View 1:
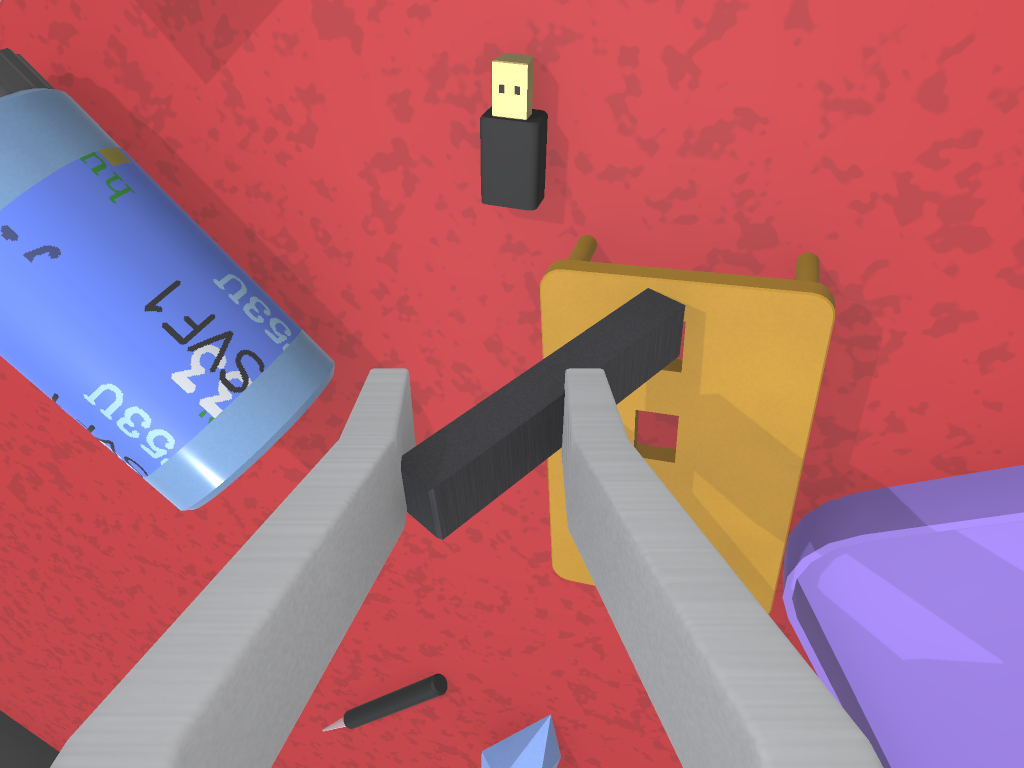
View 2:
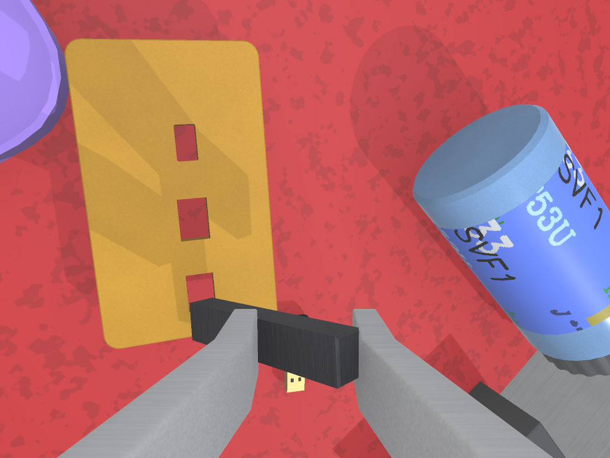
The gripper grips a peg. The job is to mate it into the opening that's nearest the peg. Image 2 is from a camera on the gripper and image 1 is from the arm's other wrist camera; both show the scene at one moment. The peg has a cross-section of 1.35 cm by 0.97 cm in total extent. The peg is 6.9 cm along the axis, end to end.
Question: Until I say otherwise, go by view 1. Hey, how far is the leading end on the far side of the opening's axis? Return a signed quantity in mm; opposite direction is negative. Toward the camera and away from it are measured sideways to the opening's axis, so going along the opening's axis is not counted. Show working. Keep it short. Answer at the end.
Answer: View 1: leading end at x=665, y=320, opening at x=661, y=345
View 2: leading end at x=201, y=318, opening at x=201, y=292
Let g be the gap along the axis, d the offset away from view 1's camera, and s the offset to the right in view 1
s ≈ -0.5 mm
In view 1 it looks -5.3 mm out along the axis: 0.56 g + 0.83 d = -5.3
In view 2 it looks 9.0 mm out along the axis: 0.28 g - 0.89 d - 0.36 s = 9.0
Solving: g = 3.6 mm, d = -8.8 mm
=> -8.8

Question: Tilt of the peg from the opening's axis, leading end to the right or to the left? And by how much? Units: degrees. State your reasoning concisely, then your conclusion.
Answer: Leading end at x=665, y=320
50 mm back along its center line: x=498, y=442
If it were straight, that would be at x=621, y=475
The difference has a component of 131.1 px to the left
At about 5.71 px/mm, that's 131.1 / 5.71 = 23.0 mm
Its tail end leans asin(23.0 / 50) = 27° that way, so its leading end points to the right
=> Right, 27°

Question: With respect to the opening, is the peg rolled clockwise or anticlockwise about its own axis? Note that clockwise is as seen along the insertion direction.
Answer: Clockwise

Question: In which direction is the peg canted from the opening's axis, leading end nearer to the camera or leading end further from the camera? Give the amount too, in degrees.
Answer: Nearer, 9°
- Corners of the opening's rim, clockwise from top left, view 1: x=640, y=316, x=685, y=321, x=681, y=372, x=638, y=367
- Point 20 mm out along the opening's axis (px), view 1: x=646, y=397
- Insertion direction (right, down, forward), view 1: [0.30, -0.58, 0.76]
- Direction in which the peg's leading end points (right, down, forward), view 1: [0.71, -0.49, 0.50]
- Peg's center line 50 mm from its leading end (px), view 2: x=297, y=344
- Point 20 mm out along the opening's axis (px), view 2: x=206, y=308
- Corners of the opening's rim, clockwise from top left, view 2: x=185, y=275, x=212, y=272, x=216, y=307, x=189, y=312
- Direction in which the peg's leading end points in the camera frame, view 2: [-0.71, -0.01, 0.70]
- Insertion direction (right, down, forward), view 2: [-0.30, -0.14, 0.94]
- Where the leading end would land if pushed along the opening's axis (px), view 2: x=200, y=315
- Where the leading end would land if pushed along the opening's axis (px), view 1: x=668, y=312

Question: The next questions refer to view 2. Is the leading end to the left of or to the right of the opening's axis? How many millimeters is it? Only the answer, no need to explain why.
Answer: Left, 2.6 mm

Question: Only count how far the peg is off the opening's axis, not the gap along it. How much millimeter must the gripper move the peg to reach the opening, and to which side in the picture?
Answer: 2.6 mm to the right
